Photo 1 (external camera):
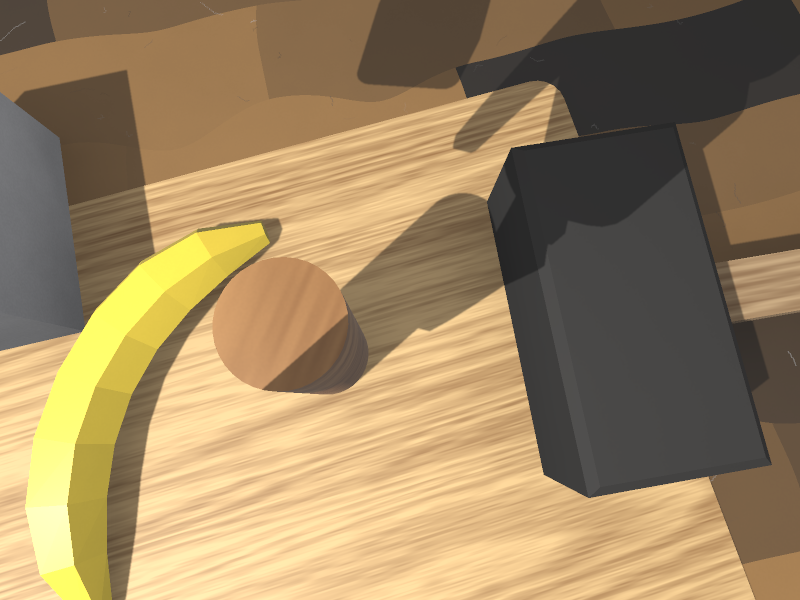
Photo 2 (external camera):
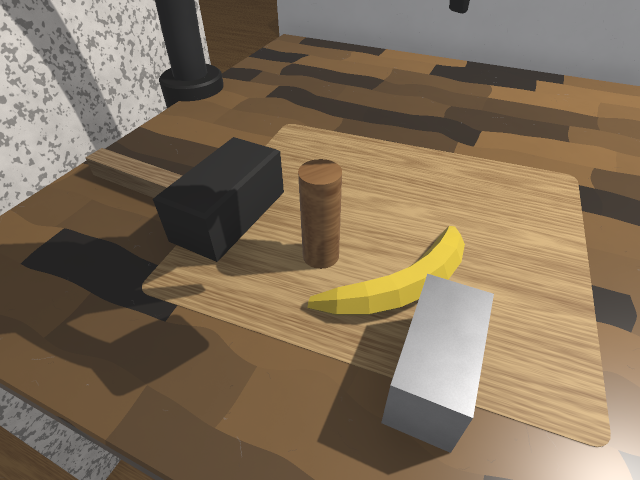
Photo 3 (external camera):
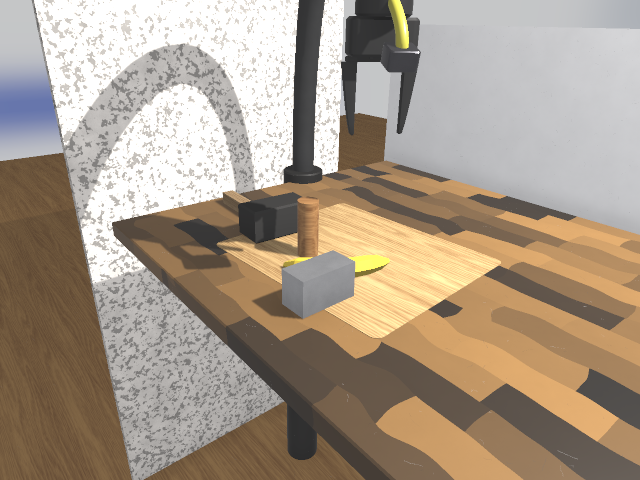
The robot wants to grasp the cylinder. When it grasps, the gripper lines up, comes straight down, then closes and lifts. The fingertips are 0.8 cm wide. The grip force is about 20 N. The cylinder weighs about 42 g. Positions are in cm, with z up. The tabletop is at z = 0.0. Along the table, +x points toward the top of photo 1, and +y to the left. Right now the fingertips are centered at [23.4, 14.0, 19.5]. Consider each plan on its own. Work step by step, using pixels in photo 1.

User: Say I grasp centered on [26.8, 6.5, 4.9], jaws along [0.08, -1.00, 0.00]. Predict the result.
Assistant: Open fingertips: [204, 439] and [411, 422]
Their height above the table: 4.9 cm
Way in: clear.
Between the pads: nothing. They close 0.7 cm to the side of it.
Answer: The fingers miss it, and close on air.

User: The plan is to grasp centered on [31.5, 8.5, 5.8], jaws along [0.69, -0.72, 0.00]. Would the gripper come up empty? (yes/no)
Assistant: Open fingertips: [160, 339] and [316, 200]
Their height above the table: 5.8 cm
Way in: clear.
Between the pads: nothing. They close 0.8 cm to the side of it.
Answer: yes

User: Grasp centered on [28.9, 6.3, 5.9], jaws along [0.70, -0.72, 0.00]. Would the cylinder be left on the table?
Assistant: Open fingertips: [229, 432] and [388, 282]
Their height above the table: 5.9 cm
Way in: clear.
The fingers overlap it by 2.8 cm from their tips.
Width at the pads: 3.1 cm
Once gripped, the pads press on it about 10° from head-on.
Weight: about 42 g
Center of mass: [310, 342], 0.6 cm horizontally from the middle of where it's gripped
The pads can hold that.
Answer: No
